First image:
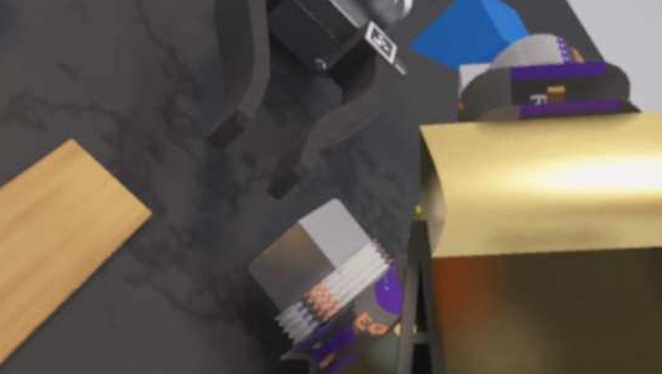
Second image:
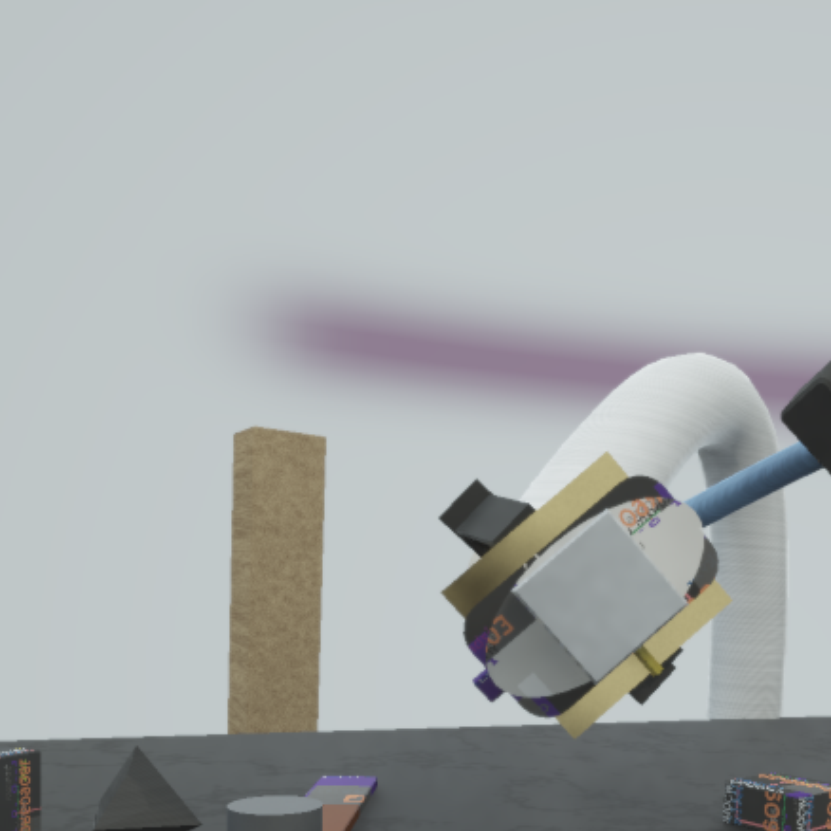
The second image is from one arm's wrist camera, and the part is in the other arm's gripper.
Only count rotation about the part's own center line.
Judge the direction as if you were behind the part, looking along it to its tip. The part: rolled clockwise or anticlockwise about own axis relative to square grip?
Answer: Anticlockwise
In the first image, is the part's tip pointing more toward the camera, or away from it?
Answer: Away
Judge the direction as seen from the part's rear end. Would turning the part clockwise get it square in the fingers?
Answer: Yes
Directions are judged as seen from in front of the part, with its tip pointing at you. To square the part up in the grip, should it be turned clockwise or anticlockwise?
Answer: Anticlockwise
